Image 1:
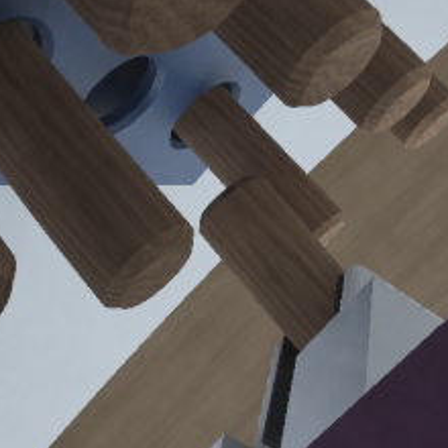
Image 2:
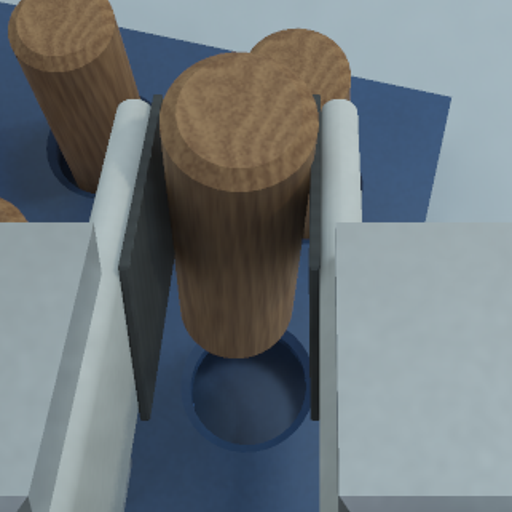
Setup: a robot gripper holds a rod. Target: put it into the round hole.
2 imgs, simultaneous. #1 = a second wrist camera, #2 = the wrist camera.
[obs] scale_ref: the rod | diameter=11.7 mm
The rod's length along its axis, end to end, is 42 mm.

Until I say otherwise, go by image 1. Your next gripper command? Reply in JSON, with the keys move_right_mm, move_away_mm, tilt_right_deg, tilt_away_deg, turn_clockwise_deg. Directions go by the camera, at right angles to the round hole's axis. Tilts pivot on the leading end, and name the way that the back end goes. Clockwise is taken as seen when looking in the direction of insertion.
{"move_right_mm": -1.5, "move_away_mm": -2.4, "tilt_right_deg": 2, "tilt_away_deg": -4, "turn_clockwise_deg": 0}
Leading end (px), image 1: [226, 198]
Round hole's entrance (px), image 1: [122, 98]
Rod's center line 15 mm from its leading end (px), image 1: [296, 280]
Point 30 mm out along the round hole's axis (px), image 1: [255, 247]
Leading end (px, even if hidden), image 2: [236, 307]
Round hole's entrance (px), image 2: [247, 383]
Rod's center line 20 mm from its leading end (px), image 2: [237, 232]
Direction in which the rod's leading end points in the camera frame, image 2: [-0.07, 0.48, 0.87]
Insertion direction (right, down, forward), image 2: [0.00, 0.45, 0.89]
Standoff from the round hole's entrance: 21.5 mm
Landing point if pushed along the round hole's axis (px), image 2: [248, 360]
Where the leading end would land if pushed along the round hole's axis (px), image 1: [134, 97]
